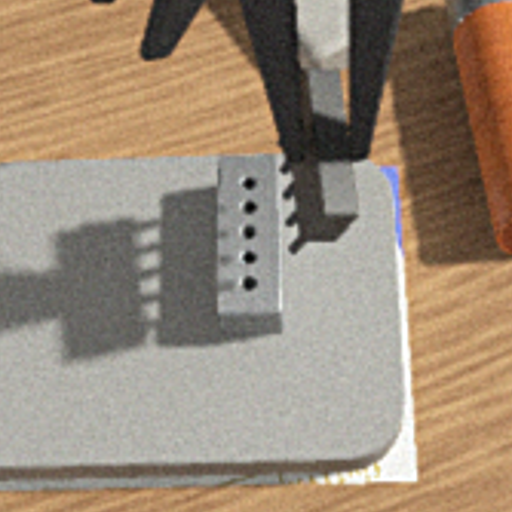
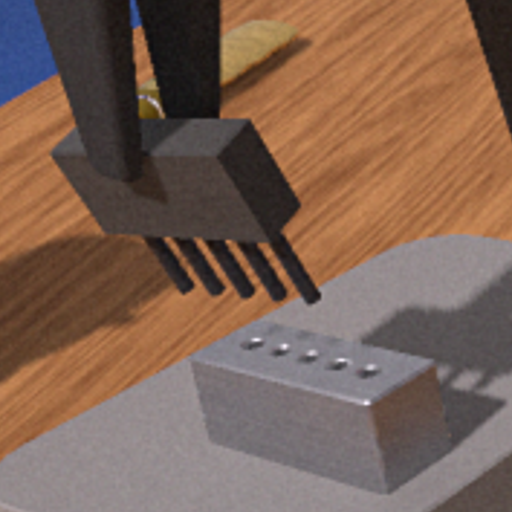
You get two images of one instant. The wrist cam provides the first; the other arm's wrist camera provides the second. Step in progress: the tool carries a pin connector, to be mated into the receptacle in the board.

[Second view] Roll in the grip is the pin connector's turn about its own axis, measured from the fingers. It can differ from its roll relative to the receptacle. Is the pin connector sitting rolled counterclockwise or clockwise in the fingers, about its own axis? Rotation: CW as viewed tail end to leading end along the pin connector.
counterclockwise

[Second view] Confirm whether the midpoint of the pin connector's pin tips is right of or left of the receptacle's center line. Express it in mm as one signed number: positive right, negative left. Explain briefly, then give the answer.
Leading end at (248, 293), receptacle at (308, 357)
Gap along the axis ≈ 12.1 mm
Pushed straight in, it lands at (269, 387)
Its miss has a component of 44.6 px left
Scale that way ≈ 8.54 px/mm
Offset = 44.6 / 8.54 = 5.2 mm
=> -5.2

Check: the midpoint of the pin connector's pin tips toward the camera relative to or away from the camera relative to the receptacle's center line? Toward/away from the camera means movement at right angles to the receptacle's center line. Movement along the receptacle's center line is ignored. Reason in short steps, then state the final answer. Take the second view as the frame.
The second view: leading end at (248, 293), receptacle at (308, 357)
The first view: leading end at (287, 195), receptacle at (248, 231)
Let g be the gap along the axis, d the offset away from the second view's camera, and s the offset to the right in the second view
s ≈ -5.2 mm
In the second view it looks 8.7 mm out along the axis: 0.92 g + 0.4 d + 0.01 s = 8.7
In the first view it looks 5.0 mm out along the axis: 0.4 g - 0.62 d + 0.68 s = 5.0
Solving: g = 12.1 mm, d = -6.0 mm
=> toward

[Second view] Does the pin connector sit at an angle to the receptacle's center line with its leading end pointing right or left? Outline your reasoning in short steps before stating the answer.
Leading end at (248, 293)
20 mm back along its center line: (161, 160)
If it were straight, that would be at (211, 129)
The difference has a component of 54.7 px left
At about 9.36 px/mm, that's 54.7 / 9.36 = 5.8 mm
Its tail end leans asin(5.8 / 20) = 17° that way, so its leading end points right
=> right

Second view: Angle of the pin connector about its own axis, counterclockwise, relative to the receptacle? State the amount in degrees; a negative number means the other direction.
6

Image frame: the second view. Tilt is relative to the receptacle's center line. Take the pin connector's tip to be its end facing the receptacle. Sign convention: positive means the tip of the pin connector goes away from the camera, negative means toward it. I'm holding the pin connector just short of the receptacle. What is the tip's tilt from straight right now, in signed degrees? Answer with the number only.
12

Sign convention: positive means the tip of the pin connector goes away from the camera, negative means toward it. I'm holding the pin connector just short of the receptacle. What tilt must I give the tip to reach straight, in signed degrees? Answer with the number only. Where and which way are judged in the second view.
-12
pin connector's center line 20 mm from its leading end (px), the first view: (325, 148)
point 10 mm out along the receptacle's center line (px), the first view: (244, 209)
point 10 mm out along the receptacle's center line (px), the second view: (292, 282)
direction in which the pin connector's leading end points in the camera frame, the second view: [0.36, 0.75, 0.56]
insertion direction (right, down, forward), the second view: [0.13, 0.93, 0.34]
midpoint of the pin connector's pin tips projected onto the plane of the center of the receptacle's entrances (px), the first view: (290, 222)

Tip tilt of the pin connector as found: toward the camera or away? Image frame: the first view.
As found, the tip is tilted 4° away from the camera.

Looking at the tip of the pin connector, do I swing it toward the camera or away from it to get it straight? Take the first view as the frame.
Toward
